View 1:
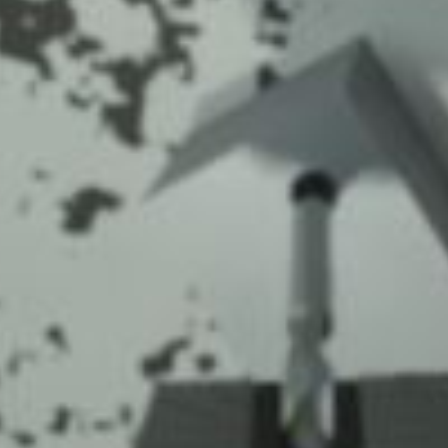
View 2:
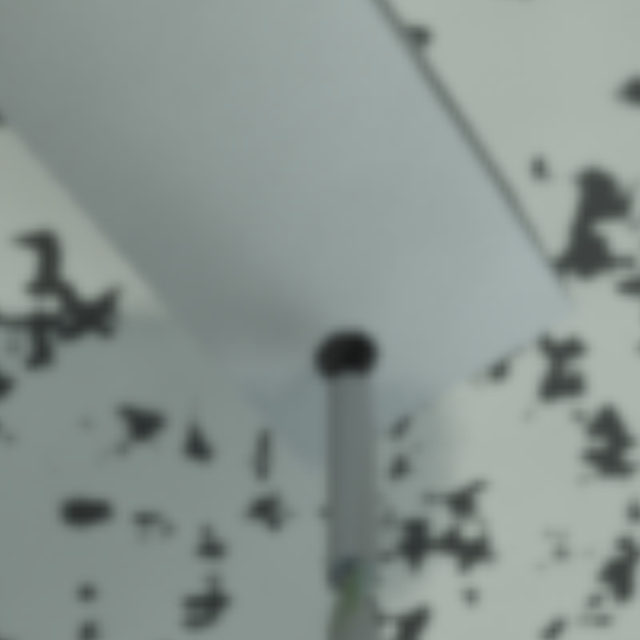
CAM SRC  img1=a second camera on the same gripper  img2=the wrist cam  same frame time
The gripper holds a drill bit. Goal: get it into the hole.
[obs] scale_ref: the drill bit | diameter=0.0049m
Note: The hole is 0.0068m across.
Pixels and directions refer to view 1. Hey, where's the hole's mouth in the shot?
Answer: (313, 194)
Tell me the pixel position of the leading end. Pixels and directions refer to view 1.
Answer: (311, 214)
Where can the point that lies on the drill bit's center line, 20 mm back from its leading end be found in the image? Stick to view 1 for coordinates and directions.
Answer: (311, 295)
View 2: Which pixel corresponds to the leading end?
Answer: (350, 391)
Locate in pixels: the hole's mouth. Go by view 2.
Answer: (346, 357)
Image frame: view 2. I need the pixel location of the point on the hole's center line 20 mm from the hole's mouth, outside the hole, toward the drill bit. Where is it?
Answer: (381, 479)
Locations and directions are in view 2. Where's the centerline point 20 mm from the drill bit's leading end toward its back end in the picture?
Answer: (352, 527)
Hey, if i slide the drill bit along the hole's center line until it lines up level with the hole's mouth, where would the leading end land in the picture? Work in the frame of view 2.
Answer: (340, 357)
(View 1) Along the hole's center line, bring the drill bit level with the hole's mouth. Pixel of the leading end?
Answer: (318, 194)
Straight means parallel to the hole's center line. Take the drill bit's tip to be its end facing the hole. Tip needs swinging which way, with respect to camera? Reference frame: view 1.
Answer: Toward the camera.
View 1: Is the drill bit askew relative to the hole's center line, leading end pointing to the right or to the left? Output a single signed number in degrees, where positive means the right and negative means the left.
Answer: -8
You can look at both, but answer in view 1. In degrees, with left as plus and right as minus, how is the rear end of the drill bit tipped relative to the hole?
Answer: -8°
